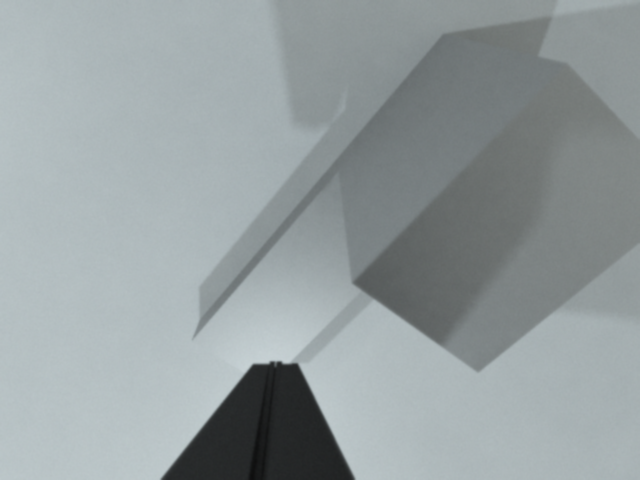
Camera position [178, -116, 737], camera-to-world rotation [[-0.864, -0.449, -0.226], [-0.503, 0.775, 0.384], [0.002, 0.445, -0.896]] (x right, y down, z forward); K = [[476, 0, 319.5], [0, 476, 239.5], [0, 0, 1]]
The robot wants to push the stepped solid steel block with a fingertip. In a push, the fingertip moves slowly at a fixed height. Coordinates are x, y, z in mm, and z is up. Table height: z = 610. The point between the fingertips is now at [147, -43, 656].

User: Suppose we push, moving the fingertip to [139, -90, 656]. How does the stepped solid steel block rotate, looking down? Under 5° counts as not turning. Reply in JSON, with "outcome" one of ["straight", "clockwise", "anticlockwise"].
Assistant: {"outcome": "straight"}

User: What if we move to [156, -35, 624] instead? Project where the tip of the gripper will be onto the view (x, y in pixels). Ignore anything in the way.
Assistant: [246, 315]

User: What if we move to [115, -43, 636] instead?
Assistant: [384, 381]
